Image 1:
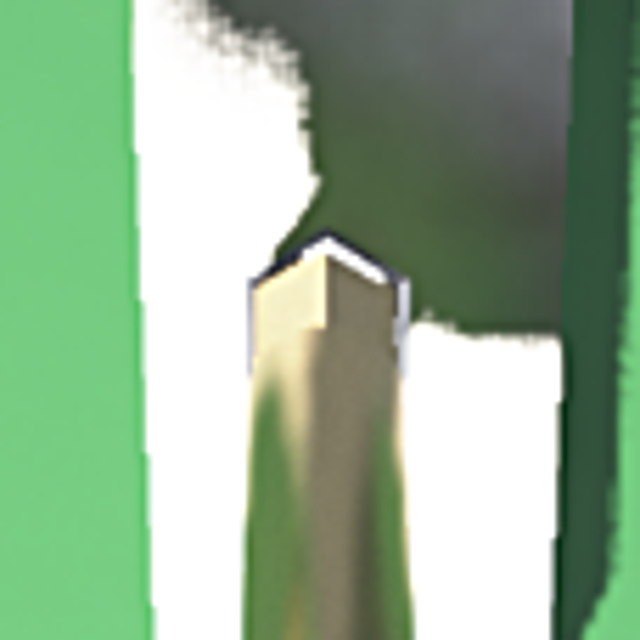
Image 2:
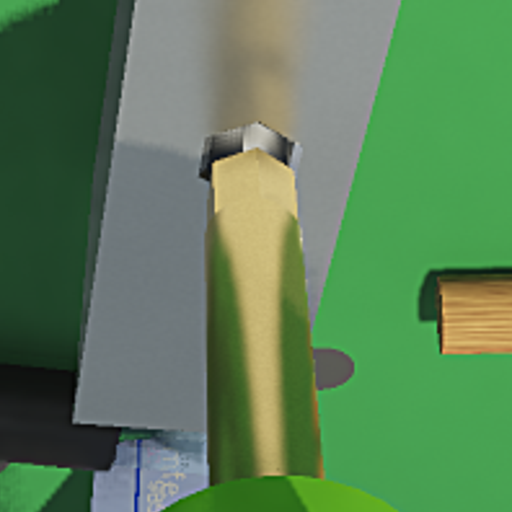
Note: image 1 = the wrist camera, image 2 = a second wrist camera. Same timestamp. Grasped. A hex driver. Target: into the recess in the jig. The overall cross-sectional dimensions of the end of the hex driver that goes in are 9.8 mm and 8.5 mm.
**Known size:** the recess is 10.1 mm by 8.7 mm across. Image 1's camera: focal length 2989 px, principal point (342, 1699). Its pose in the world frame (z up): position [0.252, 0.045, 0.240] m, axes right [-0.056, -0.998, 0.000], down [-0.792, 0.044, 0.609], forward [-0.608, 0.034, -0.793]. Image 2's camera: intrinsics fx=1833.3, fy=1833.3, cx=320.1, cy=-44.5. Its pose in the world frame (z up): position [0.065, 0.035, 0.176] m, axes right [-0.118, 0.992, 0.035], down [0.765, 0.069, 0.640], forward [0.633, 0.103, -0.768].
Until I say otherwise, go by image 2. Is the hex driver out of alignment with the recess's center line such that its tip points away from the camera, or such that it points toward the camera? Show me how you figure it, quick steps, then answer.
If it were straight, the hex driver would be seen about 47° from end-on
It's seen about 34° from end-on
Its back end leans 47 - 34 = 13° toward the camera, so its tip points away from the camera
Final answer: Away
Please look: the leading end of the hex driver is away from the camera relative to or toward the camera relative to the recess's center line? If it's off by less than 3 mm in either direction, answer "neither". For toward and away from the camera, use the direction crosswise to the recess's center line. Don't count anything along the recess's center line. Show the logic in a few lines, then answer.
Image 2: tip at (250, 183), recess at (250, 161)
Image 1: tip at (325, 324), recess at (327, 332)
Let g be the gap along the axis, d the offset away from image 2's camera, and s the offset to the right in image 2
s ≈ 0.0 mm
In image 2 it looks 2.2 mm out along the axis: 0.72 g + 0.69 d = 2.2
In image 1 it looks -0.5 mm out along the axis: 0.23 g - 0.96 d + 0.17 s = -0.5
Solving: g = 2.1 mm, d = 1.0 mm
Final answer: neither
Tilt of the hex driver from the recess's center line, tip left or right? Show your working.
Tip at (250, 183)
30 mm back along its center line: (260, 367)
If it were straight, that would be at (251, 420)
The difference has a component of 8.7 px right
At about 10.91 px/mm, that's 8.7 / 10.91 = 0.8 mm
Its back end leans asin(0.8 / 30) = 2° that way, so its tip points left
Final answer: Left
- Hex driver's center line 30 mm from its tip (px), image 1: (328, 591)
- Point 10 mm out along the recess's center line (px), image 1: (326, 374)
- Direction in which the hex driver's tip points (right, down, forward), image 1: [-0.01, -0.77, 0.63]
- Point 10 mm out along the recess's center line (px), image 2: (250, 233)
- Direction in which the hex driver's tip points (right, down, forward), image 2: [-0.06, -0.45, 0.89]
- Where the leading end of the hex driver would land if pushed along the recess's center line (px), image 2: (249, 168)
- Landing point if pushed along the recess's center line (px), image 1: (325, 315)
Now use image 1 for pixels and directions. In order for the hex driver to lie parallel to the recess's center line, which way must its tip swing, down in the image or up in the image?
Down
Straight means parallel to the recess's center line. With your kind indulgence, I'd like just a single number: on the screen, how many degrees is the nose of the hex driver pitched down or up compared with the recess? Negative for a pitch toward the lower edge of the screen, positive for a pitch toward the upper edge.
+13°
